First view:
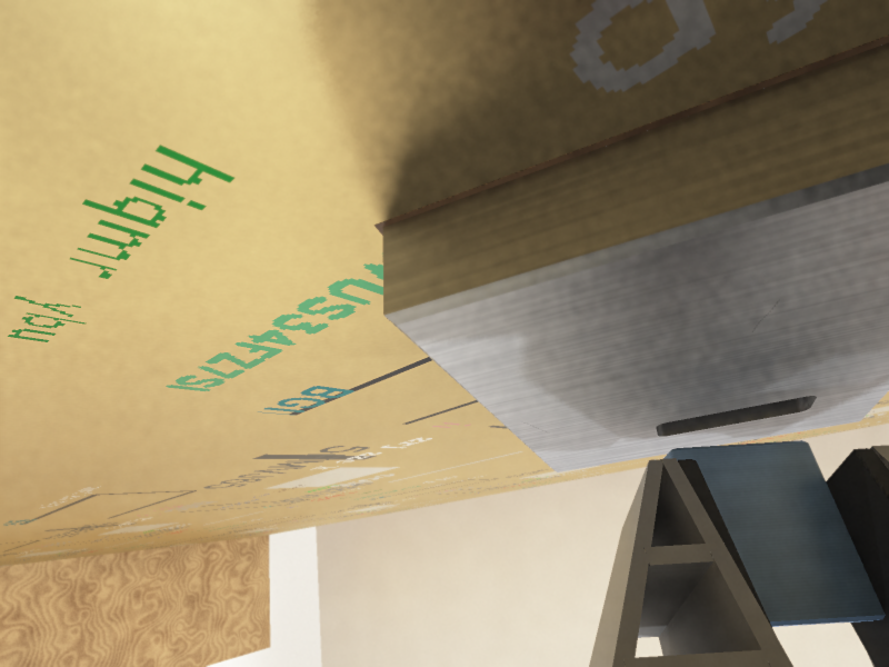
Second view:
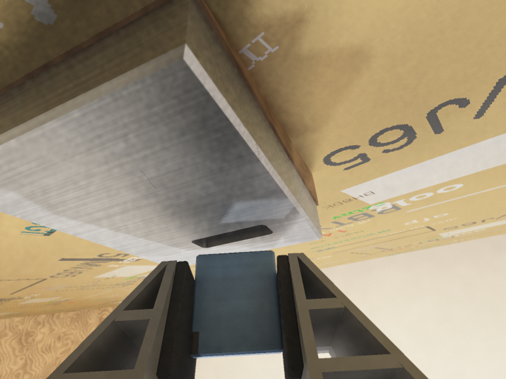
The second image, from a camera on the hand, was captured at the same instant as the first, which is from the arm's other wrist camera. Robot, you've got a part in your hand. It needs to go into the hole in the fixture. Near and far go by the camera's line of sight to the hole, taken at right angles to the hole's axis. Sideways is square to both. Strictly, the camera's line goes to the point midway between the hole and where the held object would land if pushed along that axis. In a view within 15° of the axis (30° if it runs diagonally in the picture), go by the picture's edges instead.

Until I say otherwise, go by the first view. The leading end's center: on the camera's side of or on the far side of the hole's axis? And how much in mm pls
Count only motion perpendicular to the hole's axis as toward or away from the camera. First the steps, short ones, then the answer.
The first view: leading end at [730, 450], hole at [731, 417]
The second view: leading end at [236, 256], hole at [231, 237]
Let g be the gap along the axis, d the offset away from the first view's camera, and s the offset to the right in the first view
s ≈ -1.5 mm
In the first view it looks 4.3 mm out along the axis: 0.96 g + 0.27 d = 4.3
In the second view it looks 0.9 mm across the axis (right is positive): 0.56 d + 0.83 s = 0.9
Solving: g = 3.4 mm, d = 3.8 mm
Answer: 3.8 mm to the far side

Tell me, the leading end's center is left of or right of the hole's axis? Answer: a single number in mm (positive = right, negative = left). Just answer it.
-1.5

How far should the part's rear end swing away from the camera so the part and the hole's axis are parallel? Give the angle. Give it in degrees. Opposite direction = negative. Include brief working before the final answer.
If it were straight, the part would be seen about 78° from end-on
It's seen about 74° from end-on
Its rear end leans 78 - 74 = 4° towards the camera, so its leading end points away from the camera
Answer: 4

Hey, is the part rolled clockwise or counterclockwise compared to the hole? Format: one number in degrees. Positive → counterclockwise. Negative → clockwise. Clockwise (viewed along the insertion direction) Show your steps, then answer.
Across its leading end, its midline runs from [666, 454] to [795, 446]
Matched to the hole, that would run from [663, 462] to [803, 438]
So it's rolled about 21° clockwise
Answer: -21

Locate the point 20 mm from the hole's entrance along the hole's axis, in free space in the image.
[790, 581]

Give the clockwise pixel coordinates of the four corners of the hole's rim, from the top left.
[655, 424], [818, 394], [808, 410], [658, 437]

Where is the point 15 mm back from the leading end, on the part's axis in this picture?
[772, 568]

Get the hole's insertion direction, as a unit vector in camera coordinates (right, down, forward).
[-0.07, -0.87, 0.48]

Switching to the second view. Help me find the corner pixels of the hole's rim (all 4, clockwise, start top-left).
[189, 241], [264, 223], [274, 233], [204, 248]

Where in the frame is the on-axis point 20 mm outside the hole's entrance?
[234, 330]

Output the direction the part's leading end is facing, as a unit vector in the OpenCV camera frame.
[-0.05, -0.85, 0.53]

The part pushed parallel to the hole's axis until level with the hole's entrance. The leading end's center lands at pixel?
[235, 242]

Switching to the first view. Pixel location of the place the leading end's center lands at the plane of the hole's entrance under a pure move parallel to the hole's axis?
[722, 427]
